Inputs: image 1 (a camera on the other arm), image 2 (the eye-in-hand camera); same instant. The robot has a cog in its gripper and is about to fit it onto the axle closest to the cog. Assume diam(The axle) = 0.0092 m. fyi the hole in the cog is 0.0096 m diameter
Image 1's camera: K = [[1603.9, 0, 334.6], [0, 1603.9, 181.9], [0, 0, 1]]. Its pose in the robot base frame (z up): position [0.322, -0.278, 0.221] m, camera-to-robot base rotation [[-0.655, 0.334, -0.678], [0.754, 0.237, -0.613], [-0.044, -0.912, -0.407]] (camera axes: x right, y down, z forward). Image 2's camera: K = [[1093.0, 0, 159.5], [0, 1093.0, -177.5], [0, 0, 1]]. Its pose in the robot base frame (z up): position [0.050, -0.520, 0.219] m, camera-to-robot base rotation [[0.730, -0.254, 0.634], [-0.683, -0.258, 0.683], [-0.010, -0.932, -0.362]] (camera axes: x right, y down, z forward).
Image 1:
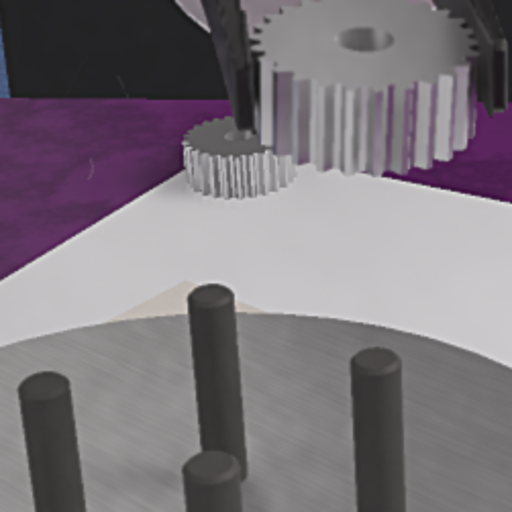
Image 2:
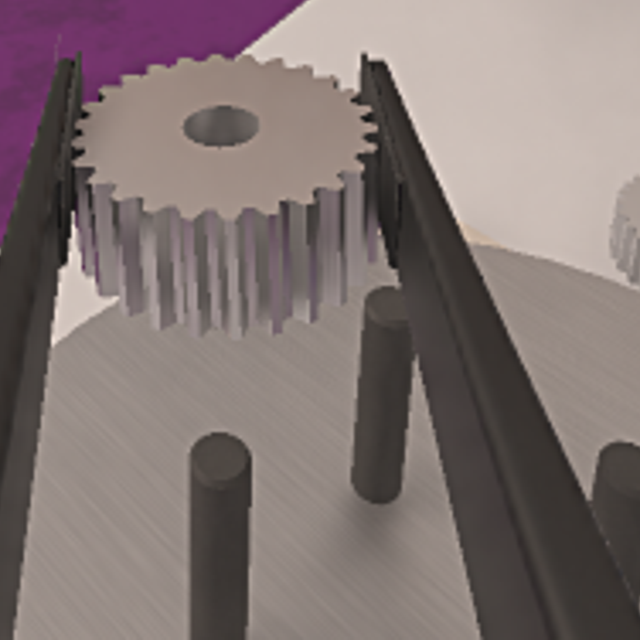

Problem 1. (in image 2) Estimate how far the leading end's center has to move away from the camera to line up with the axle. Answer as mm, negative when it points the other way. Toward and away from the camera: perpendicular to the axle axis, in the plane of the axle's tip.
3.7
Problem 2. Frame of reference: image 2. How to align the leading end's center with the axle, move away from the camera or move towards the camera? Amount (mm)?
away, 3.7 mm
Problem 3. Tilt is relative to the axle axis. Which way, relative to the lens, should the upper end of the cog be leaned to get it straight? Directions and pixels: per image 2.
Toward the lens
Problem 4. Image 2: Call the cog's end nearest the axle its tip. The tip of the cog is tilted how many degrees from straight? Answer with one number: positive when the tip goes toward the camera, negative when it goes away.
+6°
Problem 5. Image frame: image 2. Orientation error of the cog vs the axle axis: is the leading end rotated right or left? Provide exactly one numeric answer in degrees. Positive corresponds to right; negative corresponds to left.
3
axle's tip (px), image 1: [375, 357]
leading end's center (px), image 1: [362, 121]
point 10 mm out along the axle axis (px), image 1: [373, 308]
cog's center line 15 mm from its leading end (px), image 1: [365, 40]
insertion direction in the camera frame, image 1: [0.04, 0.91, 0.41]
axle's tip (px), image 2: [220, 455]
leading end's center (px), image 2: [227, 232]
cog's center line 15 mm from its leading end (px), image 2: [221, 127]
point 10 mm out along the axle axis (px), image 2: [221, 404]
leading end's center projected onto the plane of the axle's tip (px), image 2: [223, 479]
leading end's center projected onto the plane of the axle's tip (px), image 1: [371, 347]
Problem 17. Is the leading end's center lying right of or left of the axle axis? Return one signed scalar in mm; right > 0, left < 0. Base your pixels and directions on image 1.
-0.6
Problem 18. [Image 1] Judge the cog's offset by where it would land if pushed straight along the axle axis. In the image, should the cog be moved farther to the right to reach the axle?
Yes
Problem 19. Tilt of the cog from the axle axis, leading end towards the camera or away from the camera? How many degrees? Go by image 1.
away, 6°
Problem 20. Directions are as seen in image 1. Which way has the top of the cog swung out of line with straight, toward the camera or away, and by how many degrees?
Toward the camera, 6°
